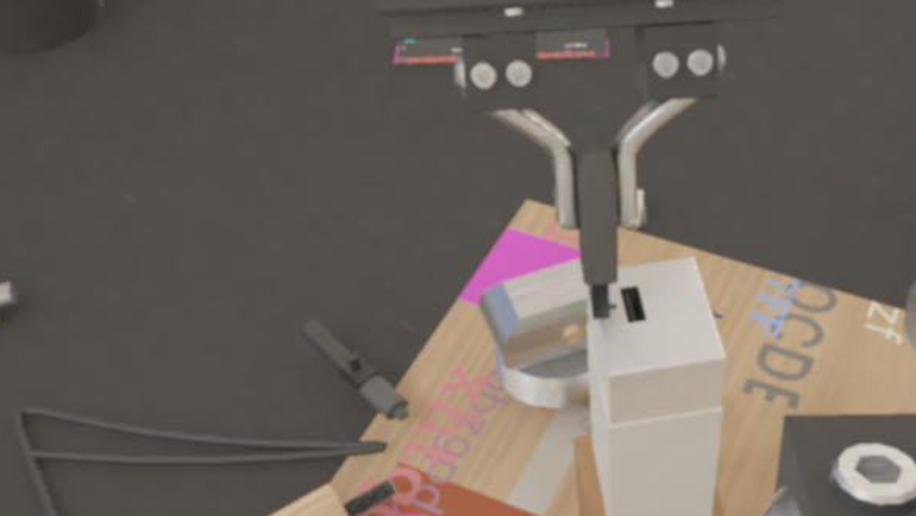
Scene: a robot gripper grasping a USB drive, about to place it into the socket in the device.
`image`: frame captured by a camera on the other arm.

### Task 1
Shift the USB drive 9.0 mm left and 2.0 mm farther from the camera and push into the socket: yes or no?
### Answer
No. That move goes the wrong way. Tilt the USB drive's upper end 13° closer to the camera, pivoting on its lower end. Turn it 4° counterclockwise, as seen from its upper end. Shift the USB drive 9.0 mm right and 2.0 mm farther from the camera. Then guide it straight in.

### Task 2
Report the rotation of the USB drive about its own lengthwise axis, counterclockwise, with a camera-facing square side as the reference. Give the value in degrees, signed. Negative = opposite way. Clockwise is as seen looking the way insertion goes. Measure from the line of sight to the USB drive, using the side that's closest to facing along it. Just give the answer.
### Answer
5
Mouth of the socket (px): [633, 304]
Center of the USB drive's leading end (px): [599, 306]
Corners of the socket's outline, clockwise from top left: [619, 288], [638, 285], [647, 320], [628, 323]
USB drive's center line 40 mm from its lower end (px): [596, 174]
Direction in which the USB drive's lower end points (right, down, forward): [0.01, 0.82, 0.58]
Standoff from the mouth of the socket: 1.7 mm
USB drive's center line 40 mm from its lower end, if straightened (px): [595, 196]
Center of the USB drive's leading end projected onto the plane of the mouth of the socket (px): [599, 310]
